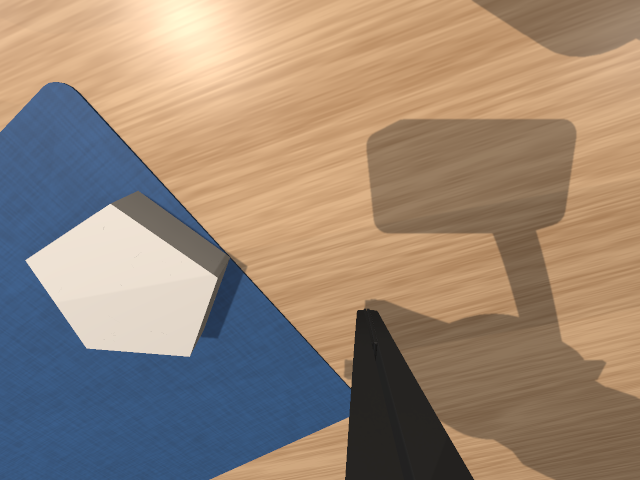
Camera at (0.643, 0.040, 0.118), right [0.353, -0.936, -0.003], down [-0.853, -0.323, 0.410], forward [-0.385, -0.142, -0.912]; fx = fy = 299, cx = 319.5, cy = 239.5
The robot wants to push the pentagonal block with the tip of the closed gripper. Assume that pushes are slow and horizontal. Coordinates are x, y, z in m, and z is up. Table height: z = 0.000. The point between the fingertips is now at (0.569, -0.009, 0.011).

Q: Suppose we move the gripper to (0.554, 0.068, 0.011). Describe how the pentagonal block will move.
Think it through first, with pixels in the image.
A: The push goes from (365, 317) to (185, 292).
In the image, it goes mostly left.
The center of mass is at (139, 282).
The push's line passes through the center of mass.
Pushing left, through the center of mass, slides it with almost no turn.
Answer: It slides along with almost no turn.

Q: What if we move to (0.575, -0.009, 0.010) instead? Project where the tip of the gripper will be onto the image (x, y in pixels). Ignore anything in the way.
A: (370, 307)
